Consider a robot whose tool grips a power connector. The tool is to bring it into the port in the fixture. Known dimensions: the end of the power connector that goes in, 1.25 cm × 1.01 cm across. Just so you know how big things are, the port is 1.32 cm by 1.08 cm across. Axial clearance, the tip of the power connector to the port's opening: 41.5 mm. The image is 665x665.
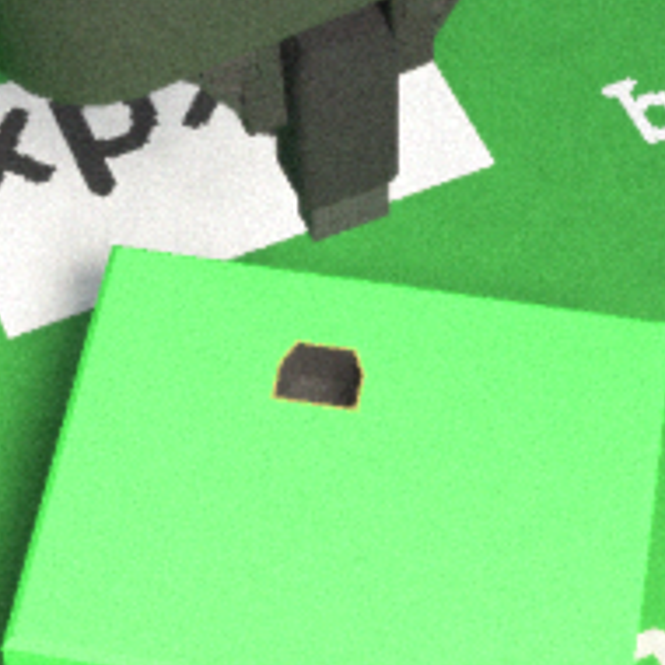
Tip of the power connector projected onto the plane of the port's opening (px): x=341, y=358
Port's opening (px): x=320, y=374

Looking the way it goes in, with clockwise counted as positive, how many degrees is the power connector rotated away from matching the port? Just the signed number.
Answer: -34

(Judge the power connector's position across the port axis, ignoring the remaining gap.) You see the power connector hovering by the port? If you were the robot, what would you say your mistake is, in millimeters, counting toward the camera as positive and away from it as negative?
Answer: -3 mm

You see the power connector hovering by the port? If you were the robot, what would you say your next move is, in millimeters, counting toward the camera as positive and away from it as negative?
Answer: +3 mm

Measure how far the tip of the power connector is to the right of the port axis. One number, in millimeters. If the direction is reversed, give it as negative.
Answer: 4
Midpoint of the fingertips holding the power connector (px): x=331, y=79
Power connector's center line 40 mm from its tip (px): x=333, y=34
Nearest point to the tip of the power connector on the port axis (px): x=314, y=221
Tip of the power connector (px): x=338, y=204
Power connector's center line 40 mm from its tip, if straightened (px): x=333, y=34
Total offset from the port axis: 5 mm
